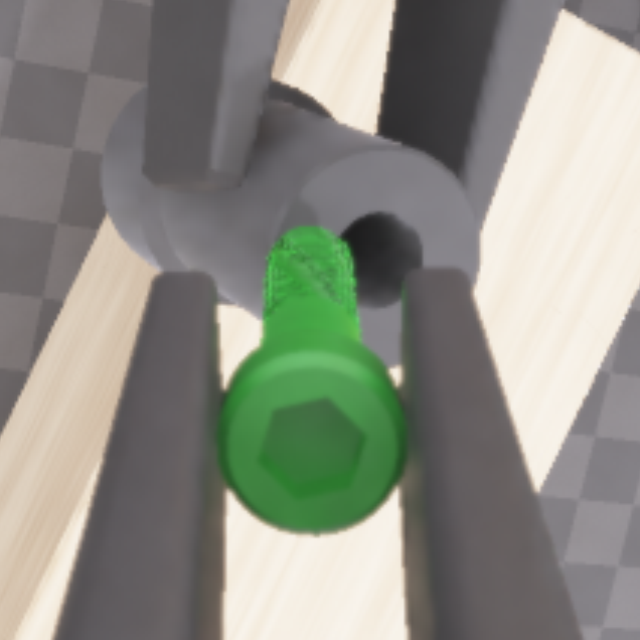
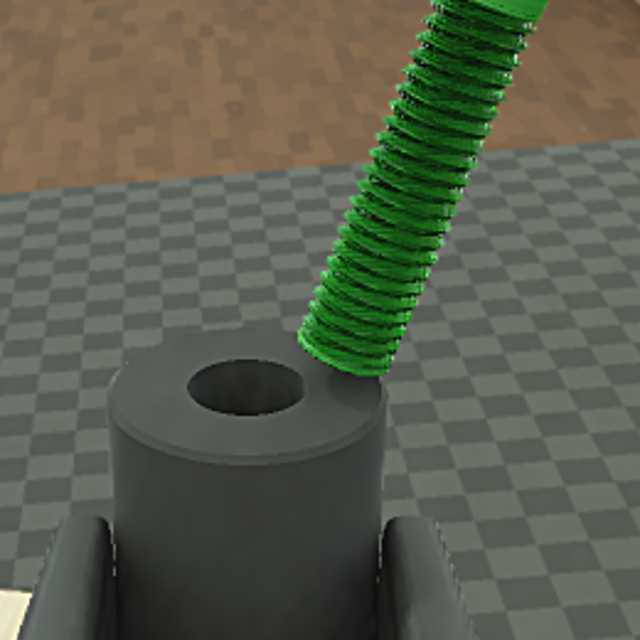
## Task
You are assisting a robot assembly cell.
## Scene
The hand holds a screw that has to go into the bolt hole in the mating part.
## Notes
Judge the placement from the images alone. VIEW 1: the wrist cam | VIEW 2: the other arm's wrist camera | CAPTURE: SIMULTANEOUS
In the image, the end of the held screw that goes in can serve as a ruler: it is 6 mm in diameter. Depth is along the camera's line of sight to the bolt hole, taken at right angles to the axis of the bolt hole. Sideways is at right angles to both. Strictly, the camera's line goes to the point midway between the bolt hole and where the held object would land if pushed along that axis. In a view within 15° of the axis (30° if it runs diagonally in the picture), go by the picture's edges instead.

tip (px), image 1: (309, 266)
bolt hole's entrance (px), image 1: (377, 260)
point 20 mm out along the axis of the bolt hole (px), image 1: (504, 326)
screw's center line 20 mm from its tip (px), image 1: (310, 338)
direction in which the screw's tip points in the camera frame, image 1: [0.04, -0.19, 0.98]
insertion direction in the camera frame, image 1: [-0.31, -0.19, 0.93]
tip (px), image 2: (341, 354)
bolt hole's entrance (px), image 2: (247, 386)
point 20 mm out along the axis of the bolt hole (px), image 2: (247, 48)
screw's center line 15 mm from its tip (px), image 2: (441, 114)
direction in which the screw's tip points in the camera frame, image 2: [-0.33, 0.85, 0.42]
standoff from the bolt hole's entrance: 0.15 cm
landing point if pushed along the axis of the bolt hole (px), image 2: (341, 376)
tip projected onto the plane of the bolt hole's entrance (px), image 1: (301, 262)

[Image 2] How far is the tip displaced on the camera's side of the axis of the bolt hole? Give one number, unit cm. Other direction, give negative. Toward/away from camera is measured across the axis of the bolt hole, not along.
-0.15

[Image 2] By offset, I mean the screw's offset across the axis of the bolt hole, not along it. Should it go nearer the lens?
Yes

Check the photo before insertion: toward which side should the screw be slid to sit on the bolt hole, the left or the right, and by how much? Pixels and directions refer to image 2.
The left, 5.5 mm

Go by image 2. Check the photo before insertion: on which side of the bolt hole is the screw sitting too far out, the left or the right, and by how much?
The right, 5.5 mm

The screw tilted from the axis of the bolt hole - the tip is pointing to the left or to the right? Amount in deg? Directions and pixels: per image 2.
left, 19.6°

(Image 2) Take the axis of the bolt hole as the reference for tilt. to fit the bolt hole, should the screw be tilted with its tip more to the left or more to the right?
right

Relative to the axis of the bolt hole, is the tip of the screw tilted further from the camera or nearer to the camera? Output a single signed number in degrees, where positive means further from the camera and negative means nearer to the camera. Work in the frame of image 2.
-6.3

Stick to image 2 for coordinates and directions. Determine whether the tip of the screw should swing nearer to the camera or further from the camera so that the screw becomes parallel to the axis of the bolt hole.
further

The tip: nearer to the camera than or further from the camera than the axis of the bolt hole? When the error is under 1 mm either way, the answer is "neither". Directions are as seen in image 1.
nearer

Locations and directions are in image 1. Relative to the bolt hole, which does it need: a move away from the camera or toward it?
away
